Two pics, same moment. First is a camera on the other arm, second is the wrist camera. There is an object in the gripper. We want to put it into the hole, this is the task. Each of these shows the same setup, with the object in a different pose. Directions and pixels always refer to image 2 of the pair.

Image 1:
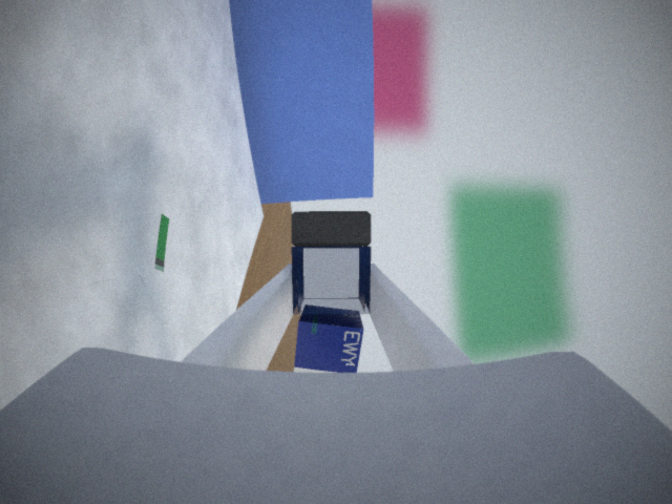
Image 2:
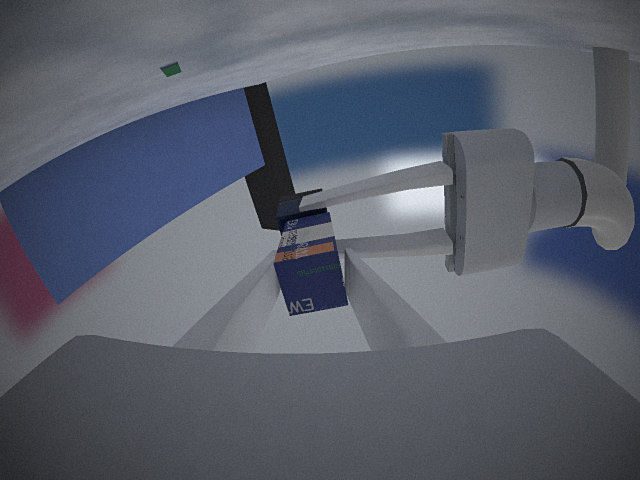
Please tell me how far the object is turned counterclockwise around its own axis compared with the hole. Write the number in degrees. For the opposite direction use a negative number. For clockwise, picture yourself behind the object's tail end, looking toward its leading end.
1
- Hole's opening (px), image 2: (306, 235)
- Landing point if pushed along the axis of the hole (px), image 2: (312, 234)
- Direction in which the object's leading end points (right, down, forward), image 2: [-0.02, -0.35, 0.94]

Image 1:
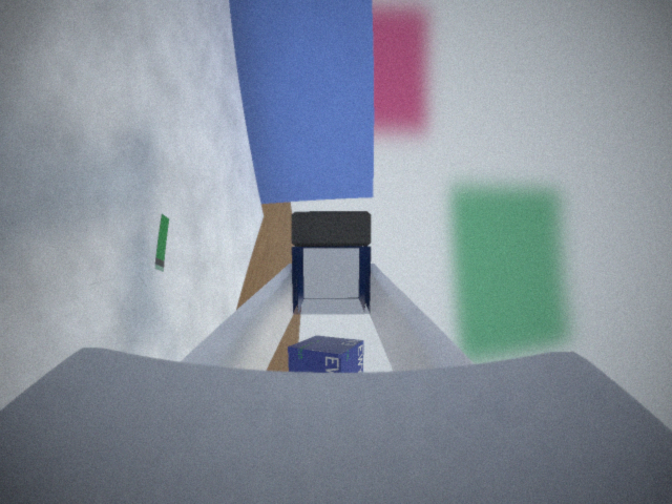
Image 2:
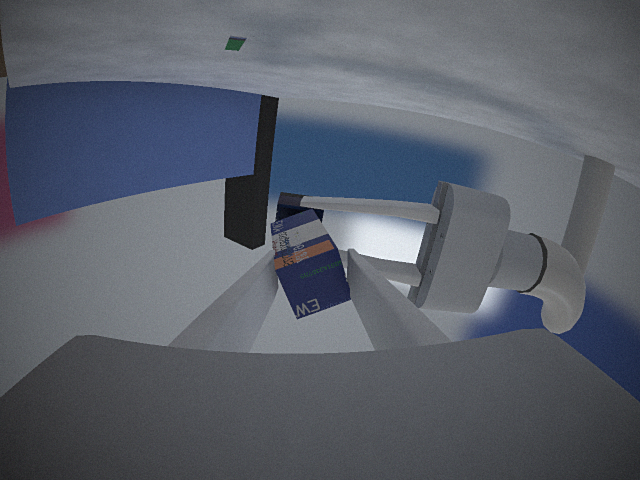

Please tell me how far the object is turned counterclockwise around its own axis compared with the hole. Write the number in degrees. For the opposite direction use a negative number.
26
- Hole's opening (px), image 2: (297, 228)
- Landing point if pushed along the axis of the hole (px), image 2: (298, 226)
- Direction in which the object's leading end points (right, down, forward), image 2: [-0.19, -0.36, 0.91]

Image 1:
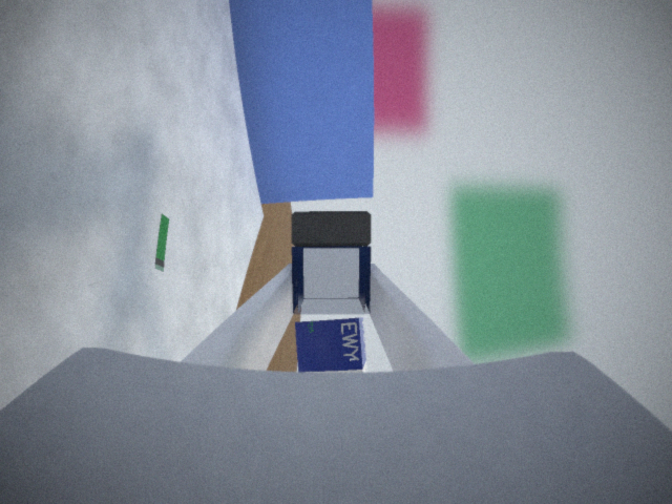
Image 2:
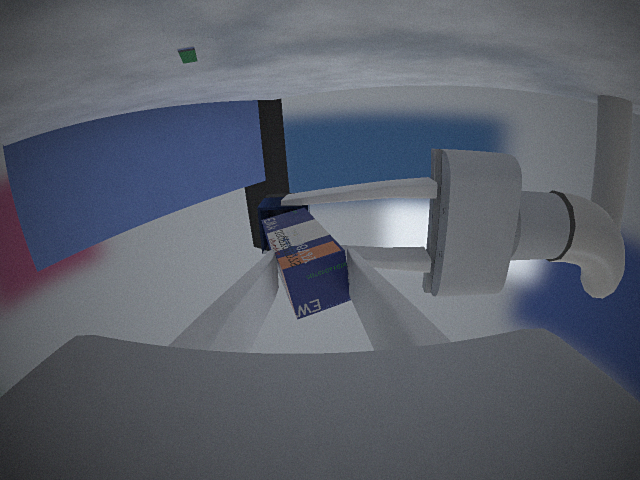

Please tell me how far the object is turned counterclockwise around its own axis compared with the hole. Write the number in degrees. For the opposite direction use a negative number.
9
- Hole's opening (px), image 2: (284, 230)
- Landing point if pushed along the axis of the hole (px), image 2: (288, 230)
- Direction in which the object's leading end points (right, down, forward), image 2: [-0.32, -0.39, 0.86]

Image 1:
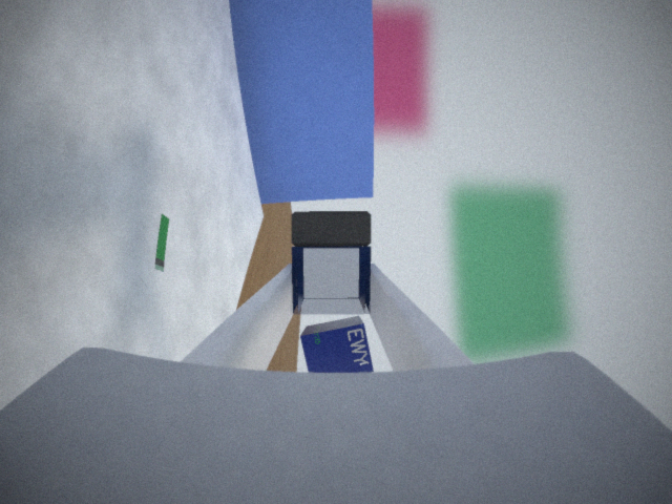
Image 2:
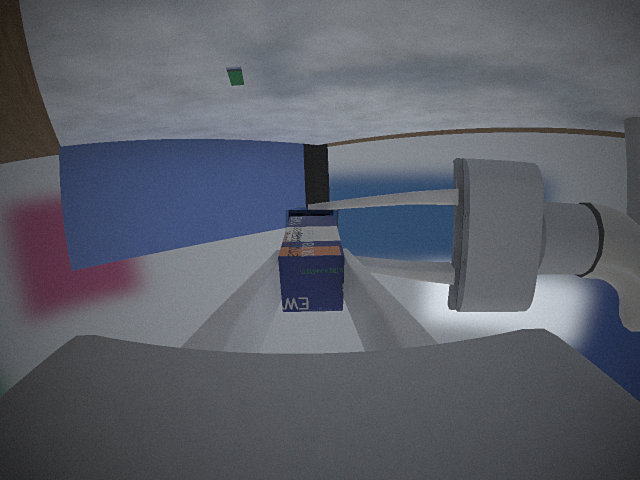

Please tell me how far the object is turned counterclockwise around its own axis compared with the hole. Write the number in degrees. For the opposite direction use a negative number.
0
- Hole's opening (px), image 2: (309, 234)
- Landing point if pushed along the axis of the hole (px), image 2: (314, 235)
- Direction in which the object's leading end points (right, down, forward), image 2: [-0.02, -0.35, 0.94]
